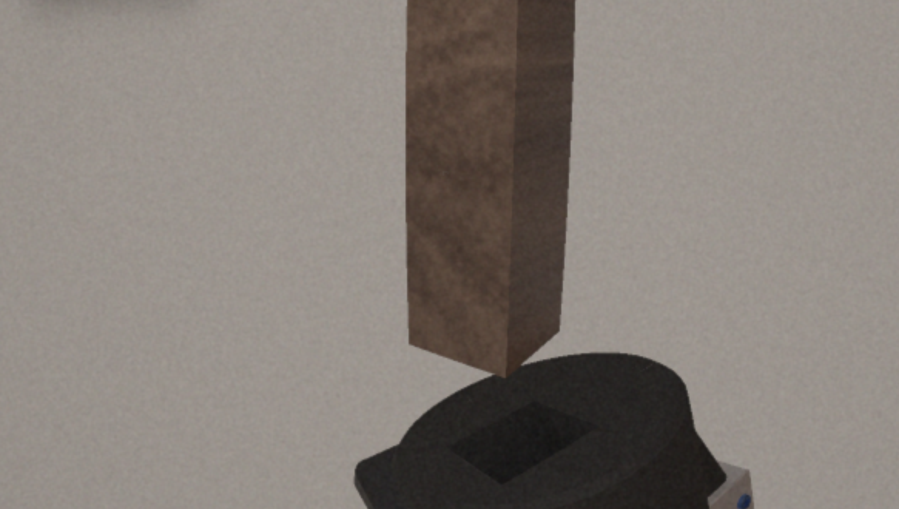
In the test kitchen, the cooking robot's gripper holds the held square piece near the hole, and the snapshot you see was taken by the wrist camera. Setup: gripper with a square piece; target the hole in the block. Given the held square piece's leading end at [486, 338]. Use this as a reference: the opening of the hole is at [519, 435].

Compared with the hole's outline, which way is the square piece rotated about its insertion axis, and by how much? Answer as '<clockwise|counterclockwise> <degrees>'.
counterclockwise 26
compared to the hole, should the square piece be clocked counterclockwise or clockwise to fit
clockwise
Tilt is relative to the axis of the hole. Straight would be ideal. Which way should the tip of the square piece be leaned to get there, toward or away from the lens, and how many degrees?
Toward the lens, 11°
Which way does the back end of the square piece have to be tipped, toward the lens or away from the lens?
Away from the lens
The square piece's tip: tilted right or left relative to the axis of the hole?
left
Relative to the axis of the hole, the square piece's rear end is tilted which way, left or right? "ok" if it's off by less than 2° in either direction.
right
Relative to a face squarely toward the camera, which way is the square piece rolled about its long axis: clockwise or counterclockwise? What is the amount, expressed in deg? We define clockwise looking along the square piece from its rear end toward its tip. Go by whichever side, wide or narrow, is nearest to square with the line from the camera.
32° clockwise
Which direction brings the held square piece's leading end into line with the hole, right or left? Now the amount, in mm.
0.4 mm right
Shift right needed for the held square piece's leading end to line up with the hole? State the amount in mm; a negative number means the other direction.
0.4
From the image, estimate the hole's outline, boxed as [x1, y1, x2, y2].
[445, 397, 599, 481]
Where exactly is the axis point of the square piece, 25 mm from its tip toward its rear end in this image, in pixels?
[489, 206]
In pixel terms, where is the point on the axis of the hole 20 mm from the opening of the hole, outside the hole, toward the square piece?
[490, 344]
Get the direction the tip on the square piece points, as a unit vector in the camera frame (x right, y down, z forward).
[-0.02, 0.99, 0.17]
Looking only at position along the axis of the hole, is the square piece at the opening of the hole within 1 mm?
no
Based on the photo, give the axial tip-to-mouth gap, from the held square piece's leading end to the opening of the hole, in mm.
21.4
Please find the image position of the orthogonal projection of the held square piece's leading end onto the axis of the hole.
[488, 337]
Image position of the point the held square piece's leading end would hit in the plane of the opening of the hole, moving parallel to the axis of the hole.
[517, 436]
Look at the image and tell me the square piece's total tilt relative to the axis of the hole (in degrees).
19
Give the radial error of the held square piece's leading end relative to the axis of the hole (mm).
0.5
